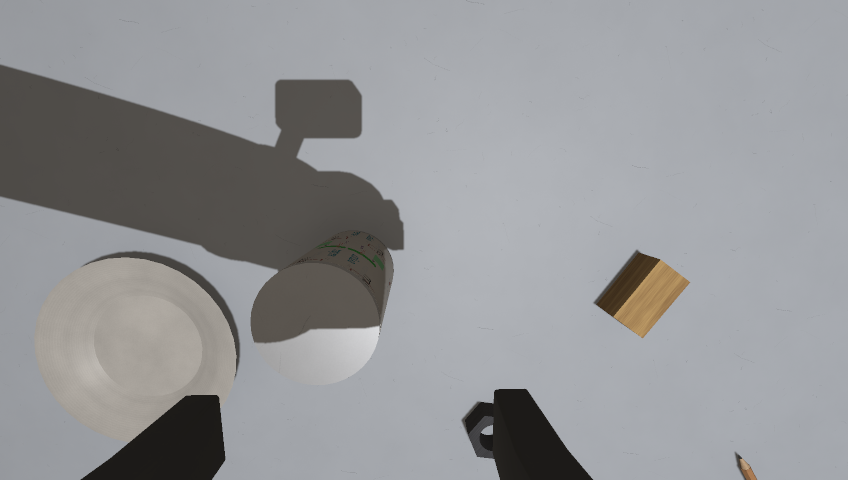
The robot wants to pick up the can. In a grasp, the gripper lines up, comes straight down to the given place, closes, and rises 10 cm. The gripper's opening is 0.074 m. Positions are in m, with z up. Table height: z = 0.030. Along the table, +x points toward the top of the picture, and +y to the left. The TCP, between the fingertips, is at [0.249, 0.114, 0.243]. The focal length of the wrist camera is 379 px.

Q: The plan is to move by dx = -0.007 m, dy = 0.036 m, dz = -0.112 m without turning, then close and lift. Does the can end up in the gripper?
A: Yes

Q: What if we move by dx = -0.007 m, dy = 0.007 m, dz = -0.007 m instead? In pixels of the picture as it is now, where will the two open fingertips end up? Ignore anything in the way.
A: [213, 435] and [465, 430]

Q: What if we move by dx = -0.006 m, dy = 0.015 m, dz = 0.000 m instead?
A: [167, 450] and [437, 444]
